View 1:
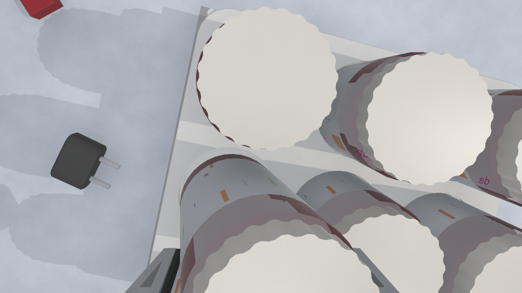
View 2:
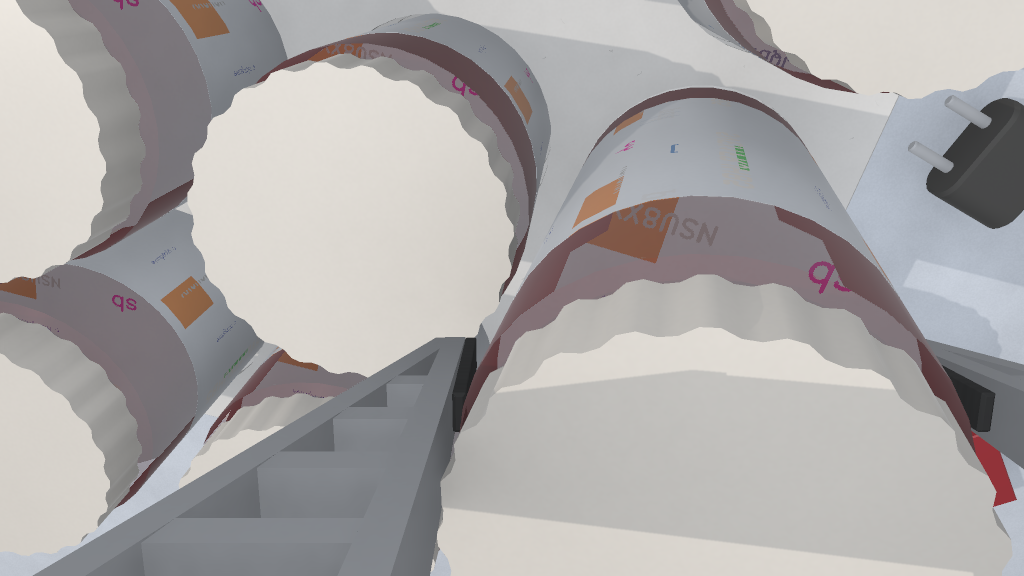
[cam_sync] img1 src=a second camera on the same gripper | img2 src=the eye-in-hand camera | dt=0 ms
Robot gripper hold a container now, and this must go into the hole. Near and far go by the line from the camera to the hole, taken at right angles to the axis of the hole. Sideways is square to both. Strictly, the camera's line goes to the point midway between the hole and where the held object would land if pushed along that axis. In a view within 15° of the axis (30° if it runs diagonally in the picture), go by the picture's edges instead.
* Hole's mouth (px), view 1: (228, 195)
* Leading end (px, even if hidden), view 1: (230, 201)
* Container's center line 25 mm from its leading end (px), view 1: (236, 214)
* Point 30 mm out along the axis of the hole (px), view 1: (229, 210)
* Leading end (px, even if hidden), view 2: (692, 204)
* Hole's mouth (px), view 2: (691, 203)
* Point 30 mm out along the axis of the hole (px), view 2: (708, 242)
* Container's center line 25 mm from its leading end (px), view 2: (693, 236)
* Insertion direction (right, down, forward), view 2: [0.10, -0.41, 0.91]
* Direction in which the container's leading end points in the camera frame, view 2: [0.22, -0.41, 0.89]
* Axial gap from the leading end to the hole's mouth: 6.4 mm
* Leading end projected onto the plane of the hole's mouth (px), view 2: (689, 196)
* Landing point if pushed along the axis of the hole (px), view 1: (229, 198)
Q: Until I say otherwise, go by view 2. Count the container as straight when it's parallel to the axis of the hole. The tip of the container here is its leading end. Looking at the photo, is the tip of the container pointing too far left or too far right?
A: It's pointing too far right.
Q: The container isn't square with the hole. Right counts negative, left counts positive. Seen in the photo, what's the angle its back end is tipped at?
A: 6°
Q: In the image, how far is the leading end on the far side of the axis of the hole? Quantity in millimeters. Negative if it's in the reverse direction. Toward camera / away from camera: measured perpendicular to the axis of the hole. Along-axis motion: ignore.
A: -2.1
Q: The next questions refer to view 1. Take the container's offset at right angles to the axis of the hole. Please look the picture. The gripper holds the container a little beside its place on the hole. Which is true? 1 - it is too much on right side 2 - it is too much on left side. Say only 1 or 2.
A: 1
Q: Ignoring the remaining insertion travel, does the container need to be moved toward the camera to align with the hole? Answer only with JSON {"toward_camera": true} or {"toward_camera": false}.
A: {"toward_camera": true}
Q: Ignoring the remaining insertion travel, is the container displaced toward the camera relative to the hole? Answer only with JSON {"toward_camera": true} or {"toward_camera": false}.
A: {"toward_camera": false}
